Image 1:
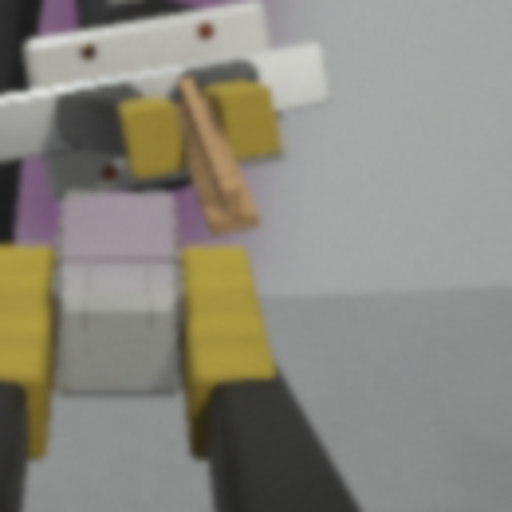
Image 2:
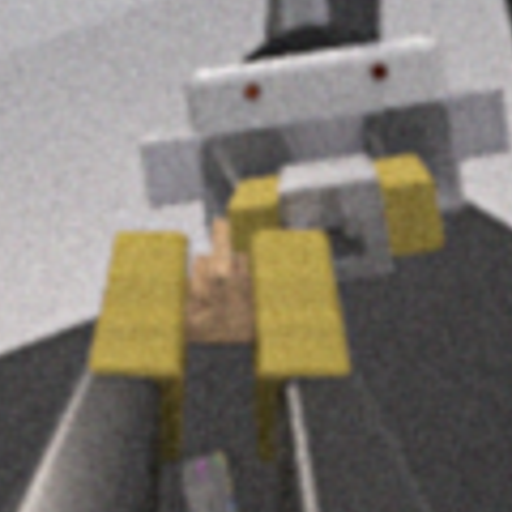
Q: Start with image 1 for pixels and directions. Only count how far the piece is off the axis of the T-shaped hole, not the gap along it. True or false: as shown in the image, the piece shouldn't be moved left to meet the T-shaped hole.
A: False
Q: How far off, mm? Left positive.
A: -17 mm
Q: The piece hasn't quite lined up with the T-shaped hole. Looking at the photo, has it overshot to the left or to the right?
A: It has overshot to the right.
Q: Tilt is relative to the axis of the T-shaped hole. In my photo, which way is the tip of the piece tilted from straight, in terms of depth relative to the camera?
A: Away from the camera
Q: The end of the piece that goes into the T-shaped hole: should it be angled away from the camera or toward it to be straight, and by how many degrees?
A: Toward the camera, 3°
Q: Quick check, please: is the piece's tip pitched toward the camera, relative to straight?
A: No
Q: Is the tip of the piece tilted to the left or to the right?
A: The tip is tilted to the right.
